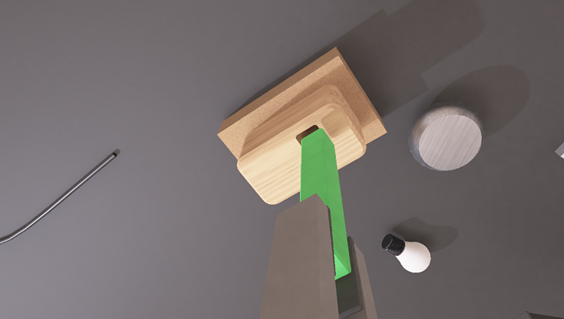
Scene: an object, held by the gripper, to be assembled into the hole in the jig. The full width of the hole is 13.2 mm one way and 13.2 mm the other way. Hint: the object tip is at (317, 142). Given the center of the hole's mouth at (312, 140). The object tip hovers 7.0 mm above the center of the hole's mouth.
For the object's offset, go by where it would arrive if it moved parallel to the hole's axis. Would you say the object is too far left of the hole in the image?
No
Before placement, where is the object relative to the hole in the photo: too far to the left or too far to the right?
It's too far to the right.
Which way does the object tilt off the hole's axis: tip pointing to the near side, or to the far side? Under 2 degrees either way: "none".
none
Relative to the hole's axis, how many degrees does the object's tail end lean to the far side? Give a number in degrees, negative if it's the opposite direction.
0
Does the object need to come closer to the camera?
No.
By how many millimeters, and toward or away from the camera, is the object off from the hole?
1.6 mm toward the camera.
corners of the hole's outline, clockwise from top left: (294, 136), (315, 123), (329, 143), (308, 155)
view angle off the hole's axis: 24 degrees
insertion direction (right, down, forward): [0.04, -0.45, 0.89]
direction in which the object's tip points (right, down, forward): [0.04, -0.45, 0.89]
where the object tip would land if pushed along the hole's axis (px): (317, 136)
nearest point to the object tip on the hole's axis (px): (312, 145)
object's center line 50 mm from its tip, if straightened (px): (320, 195)
